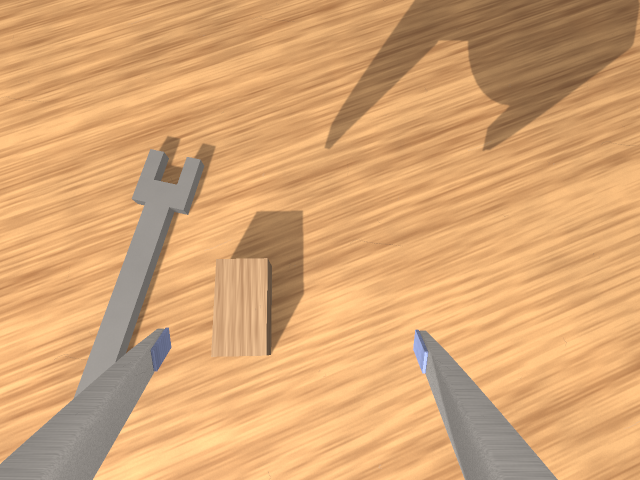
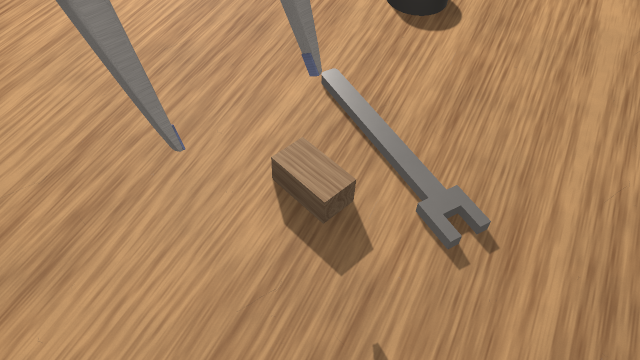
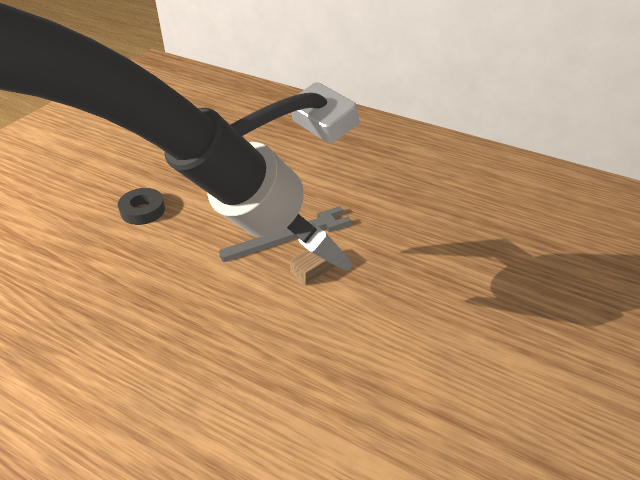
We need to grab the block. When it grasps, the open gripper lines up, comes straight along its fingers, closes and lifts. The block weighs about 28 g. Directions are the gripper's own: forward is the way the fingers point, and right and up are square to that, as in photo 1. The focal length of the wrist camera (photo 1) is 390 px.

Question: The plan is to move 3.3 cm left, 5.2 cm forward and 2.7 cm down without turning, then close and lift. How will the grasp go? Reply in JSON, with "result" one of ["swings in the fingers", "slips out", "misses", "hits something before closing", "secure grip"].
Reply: {"result": "misses"}

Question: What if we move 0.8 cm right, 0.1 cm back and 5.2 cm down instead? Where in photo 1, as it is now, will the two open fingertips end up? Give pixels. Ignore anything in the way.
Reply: (200, 433) and (422, 435)
